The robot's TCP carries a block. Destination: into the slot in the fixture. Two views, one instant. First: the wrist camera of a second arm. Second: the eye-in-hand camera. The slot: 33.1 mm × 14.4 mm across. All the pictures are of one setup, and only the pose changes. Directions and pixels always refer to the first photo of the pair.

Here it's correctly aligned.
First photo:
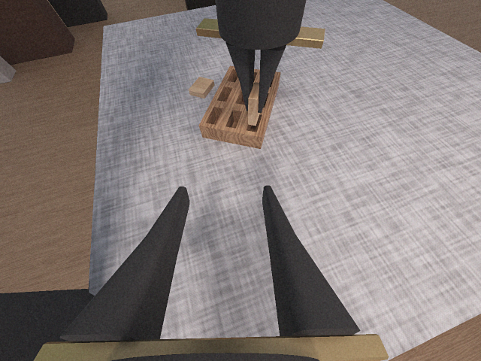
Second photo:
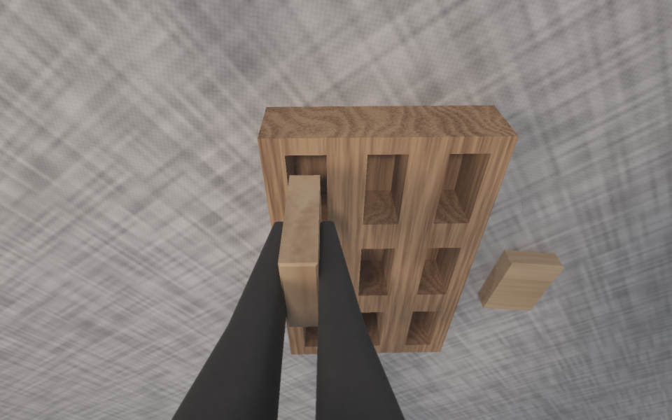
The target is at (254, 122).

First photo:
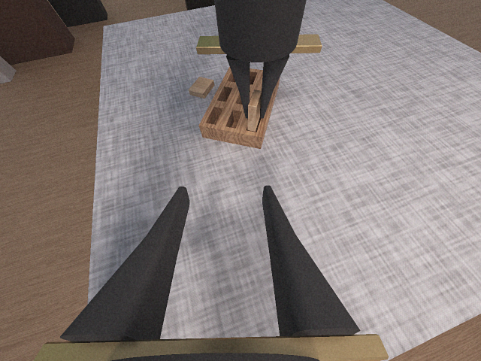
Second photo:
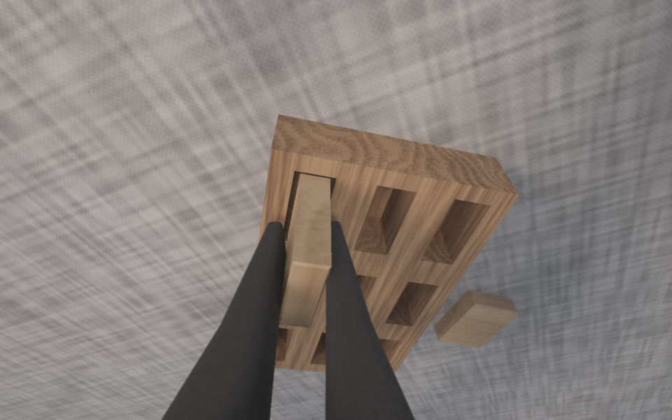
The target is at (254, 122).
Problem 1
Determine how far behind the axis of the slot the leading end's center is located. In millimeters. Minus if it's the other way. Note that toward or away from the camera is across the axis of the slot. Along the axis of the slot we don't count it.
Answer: -2.0
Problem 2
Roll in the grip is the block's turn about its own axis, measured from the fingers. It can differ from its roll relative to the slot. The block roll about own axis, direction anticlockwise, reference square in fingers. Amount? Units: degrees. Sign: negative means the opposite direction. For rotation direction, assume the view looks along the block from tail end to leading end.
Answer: -13
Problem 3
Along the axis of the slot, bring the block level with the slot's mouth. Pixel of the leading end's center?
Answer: (254, 123)
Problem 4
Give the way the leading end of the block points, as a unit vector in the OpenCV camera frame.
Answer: [0.03, 0.47, 0.88]
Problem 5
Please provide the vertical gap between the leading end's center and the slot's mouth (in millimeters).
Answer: 0.2 mm

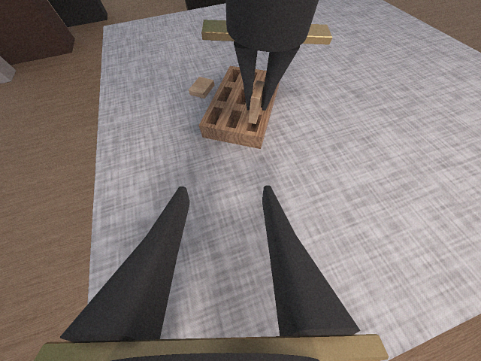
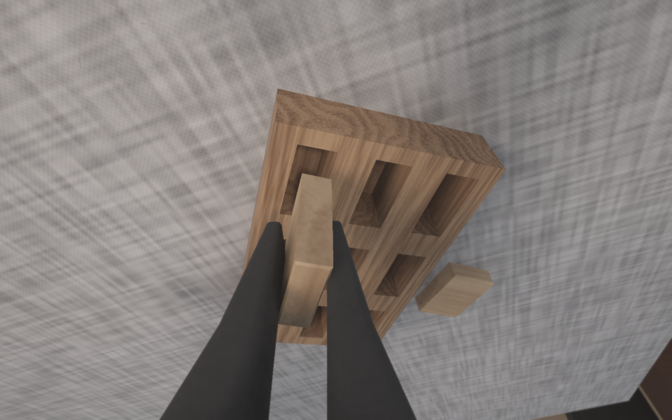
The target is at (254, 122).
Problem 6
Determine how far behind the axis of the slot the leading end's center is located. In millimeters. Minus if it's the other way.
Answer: 2.8
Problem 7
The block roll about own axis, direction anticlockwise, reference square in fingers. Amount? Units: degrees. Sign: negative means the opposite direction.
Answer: -15
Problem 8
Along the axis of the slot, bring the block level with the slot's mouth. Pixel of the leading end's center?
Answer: (254, 120)
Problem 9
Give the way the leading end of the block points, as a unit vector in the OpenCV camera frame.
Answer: [-0.04, 0.43, 0.90]
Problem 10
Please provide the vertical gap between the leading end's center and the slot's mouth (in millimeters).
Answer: 9.1 mm

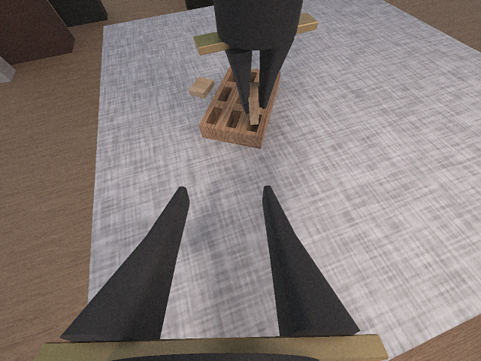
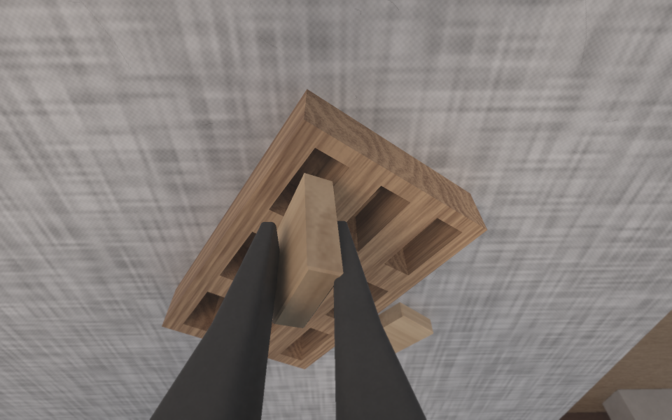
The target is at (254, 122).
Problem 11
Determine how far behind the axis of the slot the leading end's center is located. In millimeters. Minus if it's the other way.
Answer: 2.3
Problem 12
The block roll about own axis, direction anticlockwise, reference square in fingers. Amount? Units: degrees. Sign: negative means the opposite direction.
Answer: -24
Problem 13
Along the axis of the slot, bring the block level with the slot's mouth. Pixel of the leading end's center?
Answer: (254, 121)
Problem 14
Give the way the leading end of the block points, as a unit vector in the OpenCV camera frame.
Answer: [0.11, 0.49, 0.87]
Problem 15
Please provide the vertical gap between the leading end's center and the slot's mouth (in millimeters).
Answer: 7.1 mm

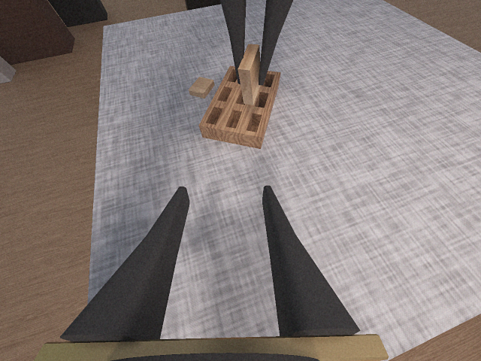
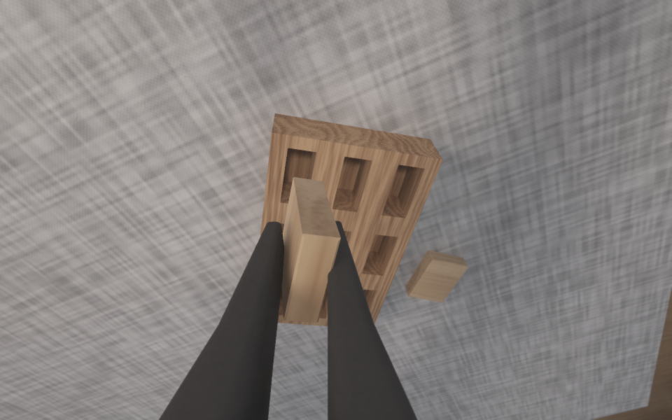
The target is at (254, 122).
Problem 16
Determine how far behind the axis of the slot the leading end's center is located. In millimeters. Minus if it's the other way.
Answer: -19.2
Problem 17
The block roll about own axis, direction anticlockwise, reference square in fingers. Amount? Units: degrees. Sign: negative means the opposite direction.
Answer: -13
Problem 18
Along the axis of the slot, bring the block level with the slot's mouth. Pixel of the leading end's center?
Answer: (251, 133)
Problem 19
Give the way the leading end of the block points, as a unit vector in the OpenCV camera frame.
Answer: [0.14, 0.33, 0.93]
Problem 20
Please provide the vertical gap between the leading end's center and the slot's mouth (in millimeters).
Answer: 57.2 mm

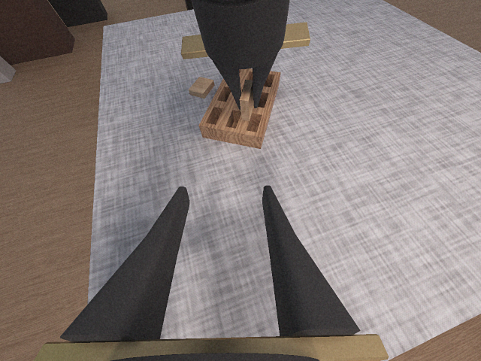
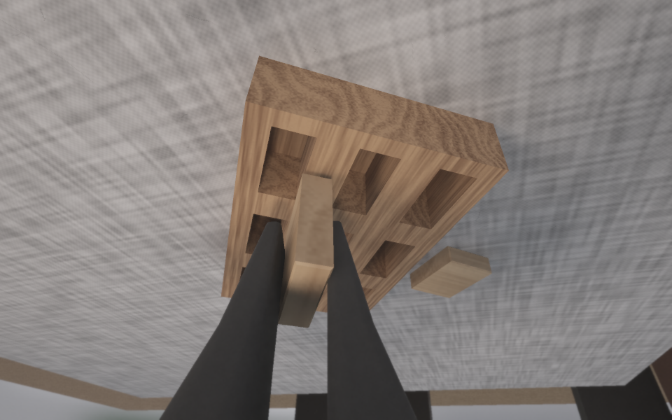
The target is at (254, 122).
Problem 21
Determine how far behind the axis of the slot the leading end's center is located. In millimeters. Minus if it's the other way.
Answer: 12.1
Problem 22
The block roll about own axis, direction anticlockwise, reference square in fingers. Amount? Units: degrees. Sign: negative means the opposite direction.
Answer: -15
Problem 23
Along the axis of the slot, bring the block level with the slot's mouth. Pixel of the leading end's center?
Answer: (248, 116)
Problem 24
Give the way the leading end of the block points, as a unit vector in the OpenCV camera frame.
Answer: [0.09, 0.28, 0.96]
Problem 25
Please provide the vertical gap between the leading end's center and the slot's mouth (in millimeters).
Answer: 7.2 mm
